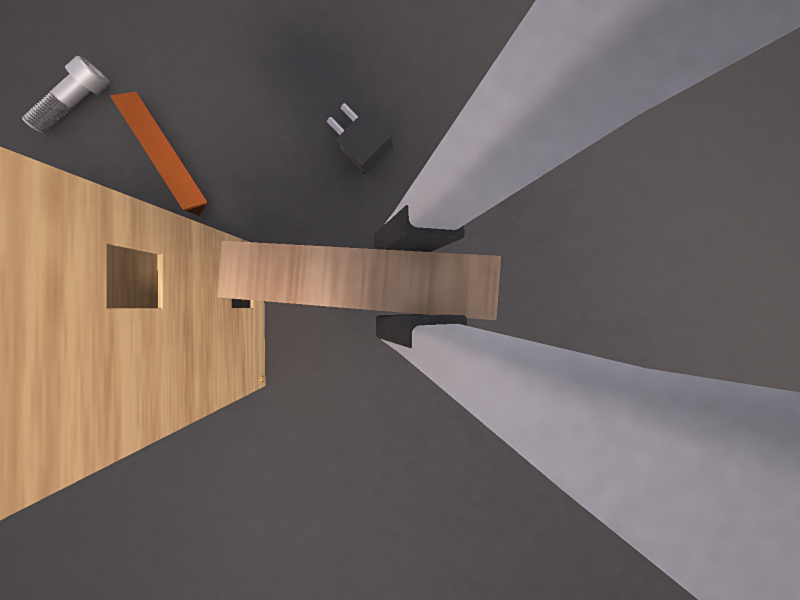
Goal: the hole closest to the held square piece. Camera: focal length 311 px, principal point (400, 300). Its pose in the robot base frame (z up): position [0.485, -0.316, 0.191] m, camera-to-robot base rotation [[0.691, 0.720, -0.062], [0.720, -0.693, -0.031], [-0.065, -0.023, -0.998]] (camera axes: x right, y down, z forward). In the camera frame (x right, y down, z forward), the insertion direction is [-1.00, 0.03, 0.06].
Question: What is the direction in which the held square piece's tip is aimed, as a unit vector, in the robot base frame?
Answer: [-0.75, -0.66, -0.07]
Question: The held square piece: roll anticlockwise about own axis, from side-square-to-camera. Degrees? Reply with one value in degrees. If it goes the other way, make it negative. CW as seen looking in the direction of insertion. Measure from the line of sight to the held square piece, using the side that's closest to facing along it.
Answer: -4
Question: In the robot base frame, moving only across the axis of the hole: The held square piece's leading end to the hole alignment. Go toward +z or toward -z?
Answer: +z
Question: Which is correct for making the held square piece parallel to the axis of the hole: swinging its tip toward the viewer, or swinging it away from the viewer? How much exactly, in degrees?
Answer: toward, 5°
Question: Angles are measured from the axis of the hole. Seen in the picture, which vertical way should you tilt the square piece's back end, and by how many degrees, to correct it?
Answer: Up, 5°
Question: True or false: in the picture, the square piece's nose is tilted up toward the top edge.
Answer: True
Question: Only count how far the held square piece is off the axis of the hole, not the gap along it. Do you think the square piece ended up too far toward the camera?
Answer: No
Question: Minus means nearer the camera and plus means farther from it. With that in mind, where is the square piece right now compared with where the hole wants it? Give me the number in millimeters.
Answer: +2 mm
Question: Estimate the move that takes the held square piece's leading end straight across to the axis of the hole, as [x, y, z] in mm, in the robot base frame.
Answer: [1.0, -0.9, 1.9]
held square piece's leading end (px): (237, 272)
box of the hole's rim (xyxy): [107, 243, 161, 308]
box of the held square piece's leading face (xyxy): [216, 240, 255, 298]
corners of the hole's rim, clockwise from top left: (107, 243), (161, 254), (161, 308), (107, 308)
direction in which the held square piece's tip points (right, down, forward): [-0.99, -0.08, 0.14]
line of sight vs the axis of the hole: 46°
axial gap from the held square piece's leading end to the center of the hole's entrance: 36 mm
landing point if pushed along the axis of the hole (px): (141, 275)
